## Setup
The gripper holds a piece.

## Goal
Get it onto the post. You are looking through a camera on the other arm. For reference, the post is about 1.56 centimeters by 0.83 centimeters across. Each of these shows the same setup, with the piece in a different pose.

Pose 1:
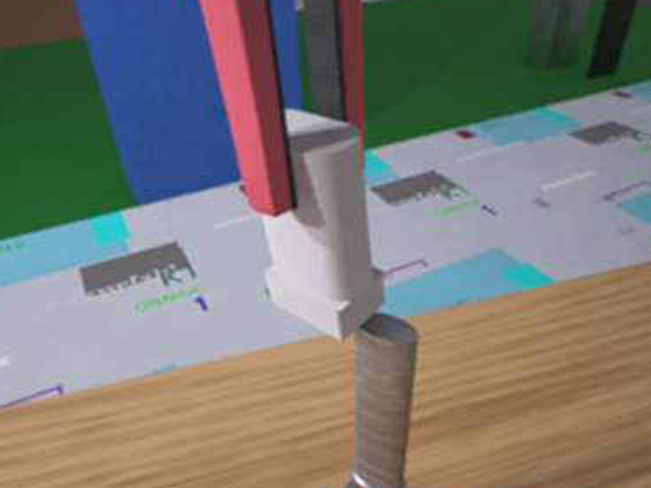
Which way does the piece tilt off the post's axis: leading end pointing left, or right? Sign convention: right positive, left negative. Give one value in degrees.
5.0
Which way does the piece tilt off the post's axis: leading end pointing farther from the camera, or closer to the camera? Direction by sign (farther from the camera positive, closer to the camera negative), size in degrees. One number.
2.7
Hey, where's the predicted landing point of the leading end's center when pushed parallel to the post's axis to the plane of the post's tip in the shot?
(327, 305)
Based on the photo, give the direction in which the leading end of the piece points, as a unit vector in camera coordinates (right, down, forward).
[0.11, 0.75, 0.65]
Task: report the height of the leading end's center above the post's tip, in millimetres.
1 mm

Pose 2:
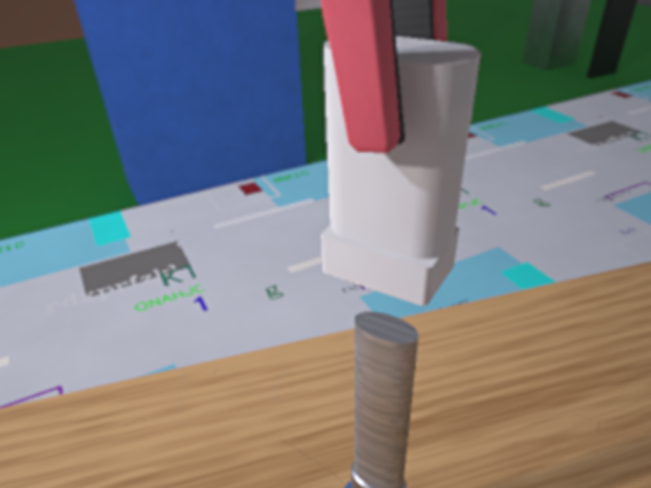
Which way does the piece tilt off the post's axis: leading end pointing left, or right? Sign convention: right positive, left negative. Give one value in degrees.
0.0
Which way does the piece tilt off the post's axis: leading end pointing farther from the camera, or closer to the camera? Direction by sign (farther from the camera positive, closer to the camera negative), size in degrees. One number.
0.0
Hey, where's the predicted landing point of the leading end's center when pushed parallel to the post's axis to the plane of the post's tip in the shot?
(385, 326)
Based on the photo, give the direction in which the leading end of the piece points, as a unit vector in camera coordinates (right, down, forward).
[0.02, 0.78, 0.62]
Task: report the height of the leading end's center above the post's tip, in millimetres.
16 mm

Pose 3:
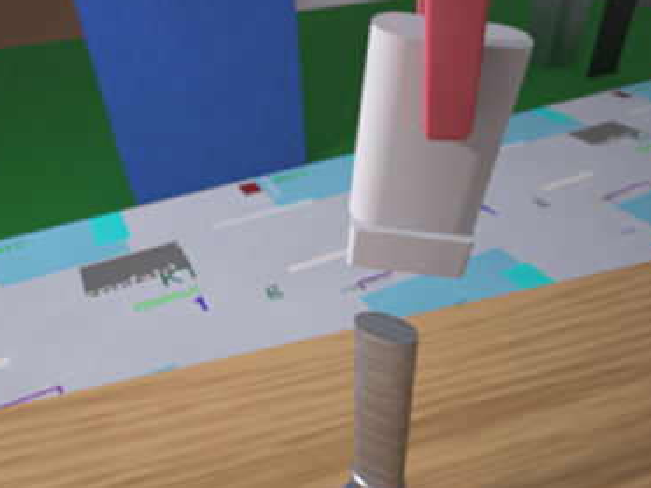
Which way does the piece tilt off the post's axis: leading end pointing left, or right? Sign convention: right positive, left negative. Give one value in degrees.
-6.6
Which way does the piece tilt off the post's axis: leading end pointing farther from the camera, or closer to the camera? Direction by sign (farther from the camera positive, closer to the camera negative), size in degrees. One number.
3.3
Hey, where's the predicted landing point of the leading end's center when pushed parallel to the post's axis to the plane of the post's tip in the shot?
(399, 316)
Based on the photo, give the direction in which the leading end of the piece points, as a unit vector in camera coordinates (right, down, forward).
[-0.09, 0.74, 0.67]
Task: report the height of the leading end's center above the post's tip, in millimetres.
19 mm

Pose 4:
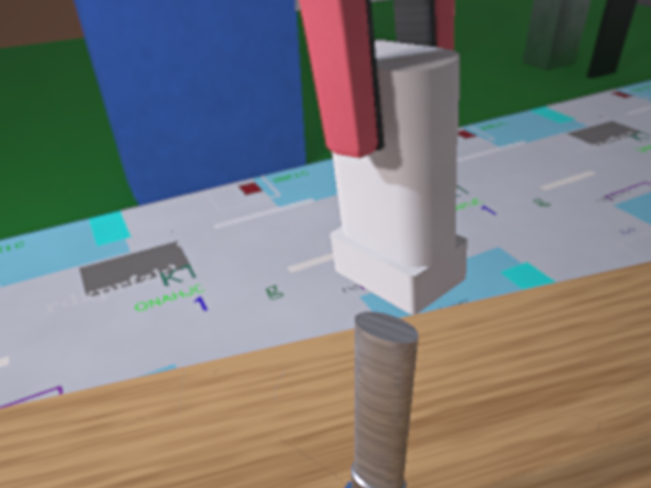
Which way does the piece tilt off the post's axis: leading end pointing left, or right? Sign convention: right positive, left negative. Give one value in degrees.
5.7
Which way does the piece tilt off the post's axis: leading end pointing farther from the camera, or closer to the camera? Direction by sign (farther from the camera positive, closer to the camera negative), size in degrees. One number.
-0.9
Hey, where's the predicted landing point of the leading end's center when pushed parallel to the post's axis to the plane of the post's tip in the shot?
(395, 329)
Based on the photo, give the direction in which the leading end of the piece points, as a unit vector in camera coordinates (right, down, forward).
[0.11, 0.79, 0.60]
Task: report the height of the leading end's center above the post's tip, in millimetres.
15 mm

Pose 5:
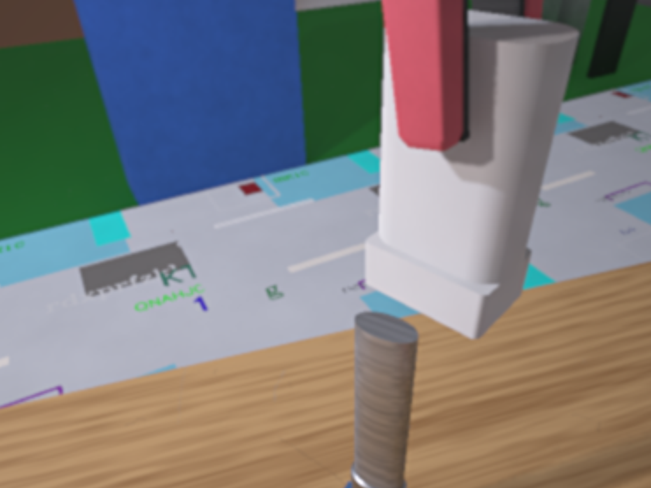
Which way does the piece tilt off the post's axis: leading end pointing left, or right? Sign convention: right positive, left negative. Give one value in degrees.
0.0
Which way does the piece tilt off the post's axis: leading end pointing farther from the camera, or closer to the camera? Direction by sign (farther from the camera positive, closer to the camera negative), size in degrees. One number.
0.0
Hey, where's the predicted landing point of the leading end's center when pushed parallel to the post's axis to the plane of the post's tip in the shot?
(430, 375)
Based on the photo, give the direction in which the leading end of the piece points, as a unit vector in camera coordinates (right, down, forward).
[0.02, 0.78, 0.62]
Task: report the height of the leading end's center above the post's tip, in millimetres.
22 mm

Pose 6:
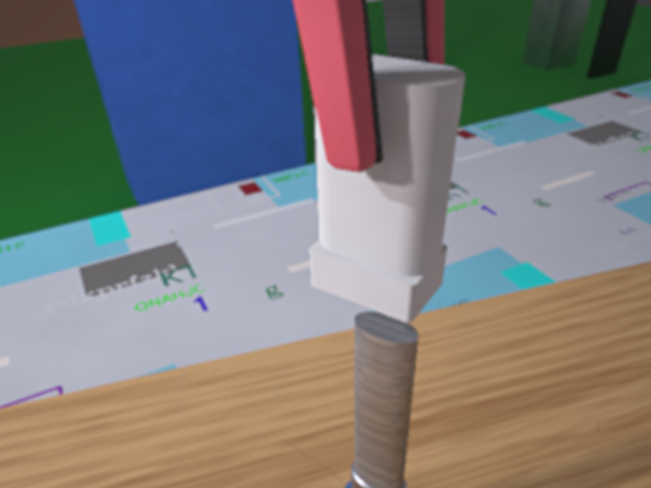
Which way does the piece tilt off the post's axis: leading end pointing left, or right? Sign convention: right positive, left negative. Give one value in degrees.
-0.5
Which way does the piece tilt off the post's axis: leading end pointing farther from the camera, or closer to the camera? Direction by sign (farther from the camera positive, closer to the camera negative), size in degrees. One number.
-1.3
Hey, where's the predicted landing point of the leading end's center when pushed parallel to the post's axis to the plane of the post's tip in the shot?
(375, 331)
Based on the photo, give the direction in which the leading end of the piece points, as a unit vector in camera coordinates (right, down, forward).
[0.01, 0.80, 0.60]
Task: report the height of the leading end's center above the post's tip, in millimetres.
13 mm

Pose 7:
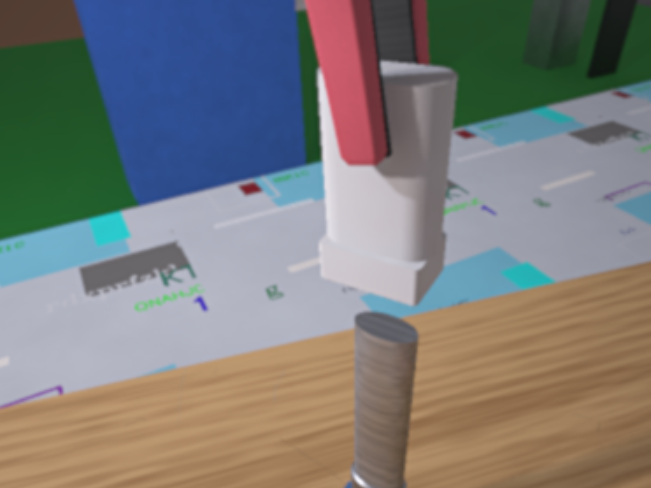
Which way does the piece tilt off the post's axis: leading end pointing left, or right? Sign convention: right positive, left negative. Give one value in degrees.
1.2
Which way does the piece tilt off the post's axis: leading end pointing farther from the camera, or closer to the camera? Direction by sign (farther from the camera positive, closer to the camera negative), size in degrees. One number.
-1.5
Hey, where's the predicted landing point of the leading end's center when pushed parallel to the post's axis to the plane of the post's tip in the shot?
(381, 309)
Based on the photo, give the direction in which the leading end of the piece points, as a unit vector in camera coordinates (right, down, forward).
[0.04, 0.80, 0.60]
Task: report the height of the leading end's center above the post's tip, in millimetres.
11 mm

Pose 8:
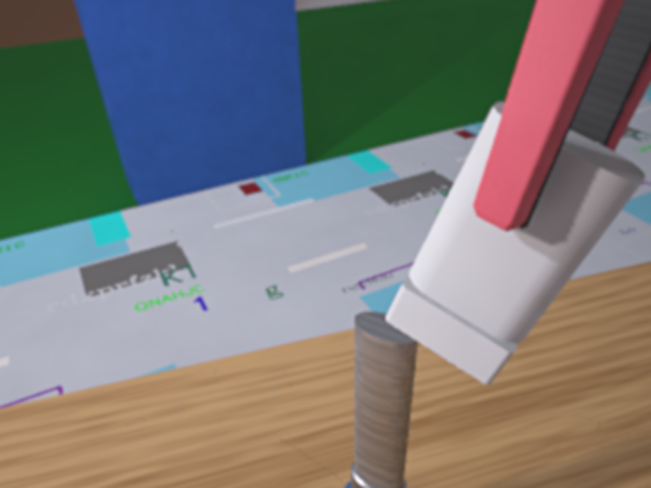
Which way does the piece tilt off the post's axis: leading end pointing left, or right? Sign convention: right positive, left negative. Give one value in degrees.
-18.6
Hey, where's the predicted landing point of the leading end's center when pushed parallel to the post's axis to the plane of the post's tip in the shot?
(444, 358)
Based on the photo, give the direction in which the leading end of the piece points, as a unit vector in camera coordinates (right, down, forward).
[-0.31, 0.74, 0.60]
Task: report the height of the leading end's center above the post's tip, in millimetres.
7 mm
